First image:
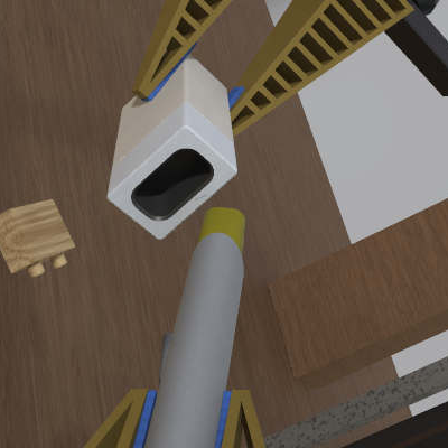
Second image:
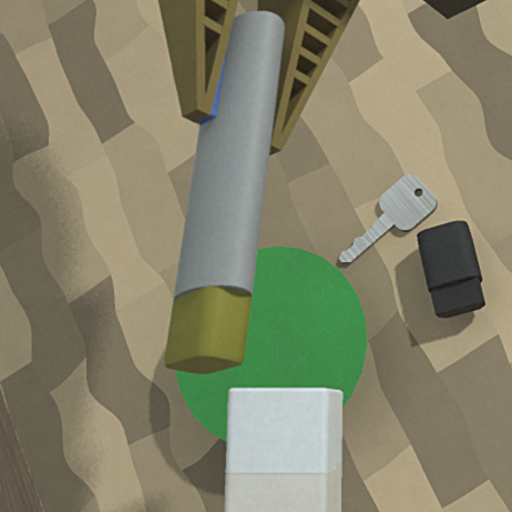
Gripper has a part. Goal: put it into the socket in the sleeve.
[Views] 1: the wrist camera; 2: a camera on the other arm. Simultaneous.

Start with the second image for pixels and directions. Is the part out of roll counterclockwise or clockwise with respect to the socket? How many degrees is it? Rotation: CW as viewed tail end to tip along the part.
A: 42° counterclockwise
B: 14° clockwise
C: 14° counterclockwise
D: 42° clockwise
A
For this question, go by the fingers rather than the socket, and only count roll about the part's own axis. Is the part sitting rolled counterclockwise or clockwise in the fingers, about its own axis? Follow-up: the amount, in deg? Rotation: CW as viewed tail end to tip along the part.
clockwise, 7°
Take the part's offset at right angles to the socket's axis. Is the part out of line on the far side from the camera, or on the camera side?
On the far side from the camera, 3.2 mm.
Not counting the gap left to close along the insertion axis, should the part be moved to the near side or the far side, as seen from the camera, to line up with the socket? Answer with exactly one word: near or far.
near
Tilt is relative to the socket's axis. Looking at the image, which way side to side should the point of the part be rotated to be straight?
Right
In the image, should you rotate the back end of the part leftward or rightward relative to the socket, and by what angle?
Leftward, 5°
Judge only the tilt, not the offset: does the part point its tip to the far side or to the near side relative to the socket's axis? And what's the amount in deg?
near side, 9°
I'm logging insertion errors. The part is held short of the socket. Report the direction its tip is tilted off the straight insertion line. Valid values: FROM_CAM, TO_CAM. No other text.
TO_CAM
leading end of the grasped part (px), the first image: [223, 238]
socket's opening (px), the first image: [172, 185]
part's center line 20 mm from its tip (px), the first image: [210, 304]
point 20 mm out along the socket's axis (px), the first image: [171, 237]
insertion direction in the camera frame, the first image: [-0.17, -0.40, 0.90]
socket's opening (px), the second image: [290, 389]
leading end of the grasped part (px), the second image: [202, 365]
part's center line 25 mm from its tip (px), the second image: [222, 223]
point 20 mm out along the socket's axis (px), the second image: [292, 267]
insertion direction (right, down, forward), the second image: [0.00, 0.99, -0.14]
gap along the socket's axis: 3.9 mm
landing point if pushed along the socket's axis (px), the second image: [201, 389]
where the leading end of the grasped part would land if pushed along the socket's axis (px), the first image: [222, 228]
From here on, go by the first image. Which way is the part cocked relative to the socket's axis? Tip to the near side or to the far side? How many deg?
near side, 5°
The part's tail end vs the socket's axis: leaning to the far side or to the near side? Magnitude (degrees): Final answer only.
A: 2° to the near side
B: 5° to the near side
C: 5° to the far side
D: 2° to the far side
C
